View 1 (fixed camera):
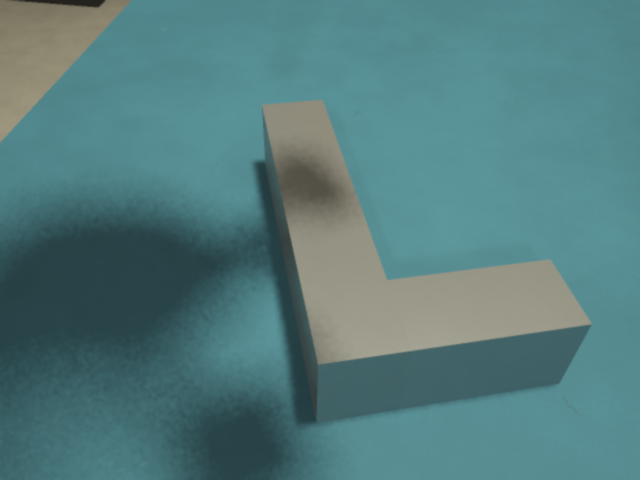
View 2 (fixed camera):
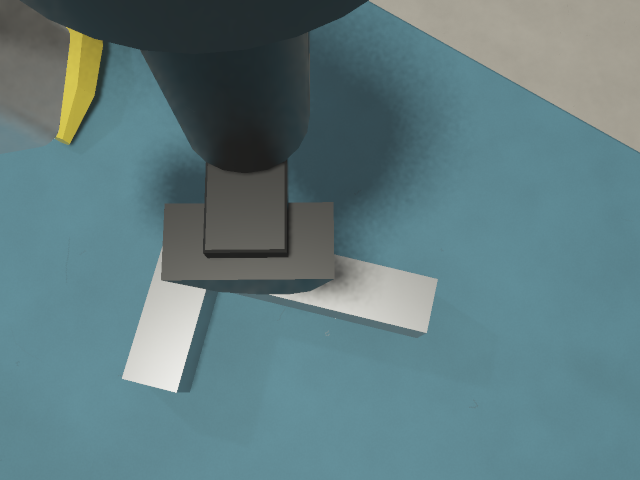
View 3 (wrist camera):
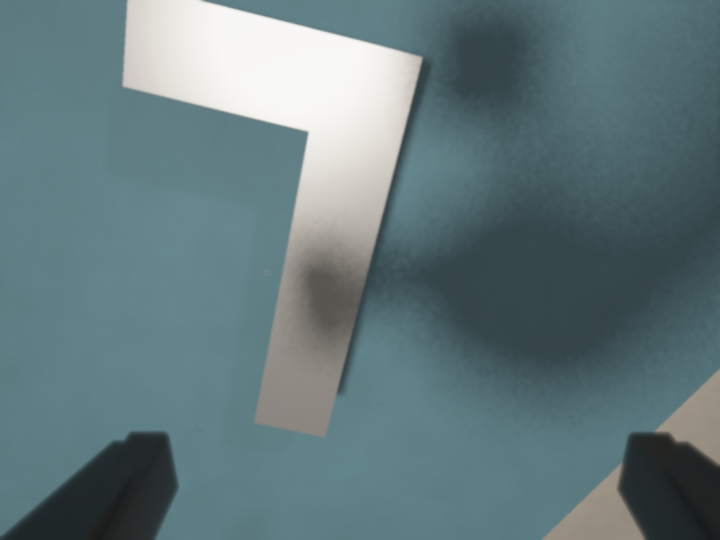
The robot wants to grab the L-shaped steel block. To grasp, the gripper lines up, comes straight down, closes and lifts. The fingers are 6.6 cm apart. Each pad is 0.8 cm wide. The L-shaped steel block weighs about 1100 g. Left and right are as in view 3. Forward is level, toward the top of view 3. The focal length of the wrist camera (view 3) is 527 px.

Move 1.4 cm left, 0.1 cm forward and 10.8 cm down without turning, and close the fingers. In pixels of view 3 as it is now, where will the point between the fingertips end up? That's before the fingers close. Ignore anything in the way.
[341, 232]

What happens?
It swings in the fingers, since they grip too far from its center of mass.

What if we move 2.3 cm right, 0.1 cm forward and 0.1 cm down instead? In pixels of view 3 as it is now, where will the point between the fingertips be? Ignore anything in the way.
[546, 454]

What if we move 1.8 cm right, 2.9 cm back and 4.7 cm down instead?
[457, 419]

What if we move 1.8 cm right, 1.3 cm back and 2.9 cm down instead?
[473, 413]

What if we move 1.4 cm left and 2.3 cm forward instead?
[292, 323]

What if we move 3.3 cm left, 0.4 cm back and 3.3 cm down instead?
[234, 360]

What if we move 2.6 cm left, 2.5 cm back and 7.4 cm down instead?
[295, 347]

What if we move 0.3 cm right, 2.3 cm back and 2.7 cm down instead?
[401, 456]
